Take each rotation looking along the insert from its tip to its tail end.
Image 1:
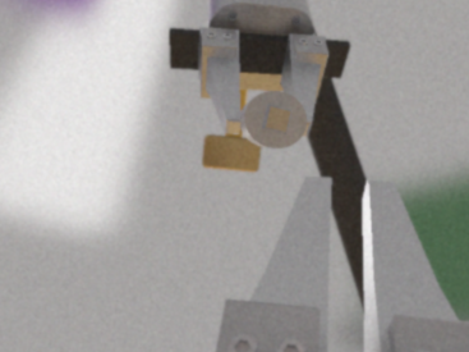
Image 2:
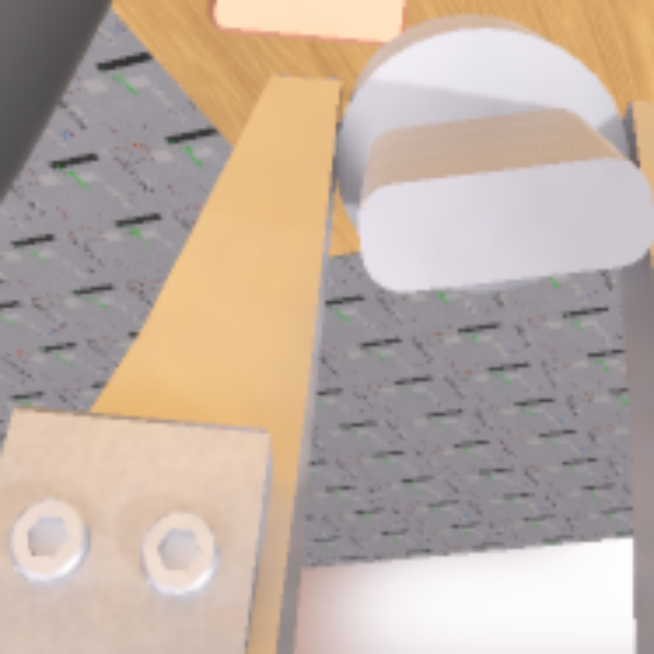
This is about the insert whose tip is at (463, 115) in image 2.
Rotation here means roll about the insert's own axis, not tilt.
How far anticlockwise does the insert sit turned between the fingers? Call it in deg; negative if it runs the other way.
-12
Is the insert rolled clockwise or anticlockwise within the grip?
clockwise
